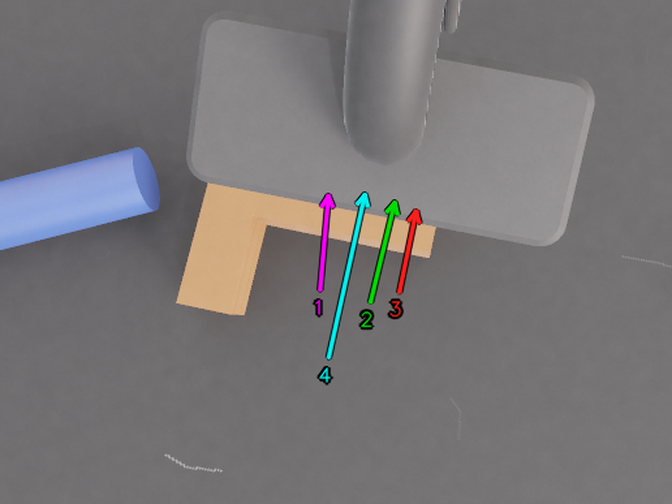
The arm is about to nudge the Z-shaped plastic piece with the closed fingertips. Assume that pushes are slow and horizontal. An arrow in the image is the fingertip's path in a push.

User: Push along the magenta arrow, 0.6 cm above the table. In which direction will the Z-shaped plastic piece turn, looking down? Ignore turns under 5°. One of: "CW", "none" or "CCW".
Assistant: none
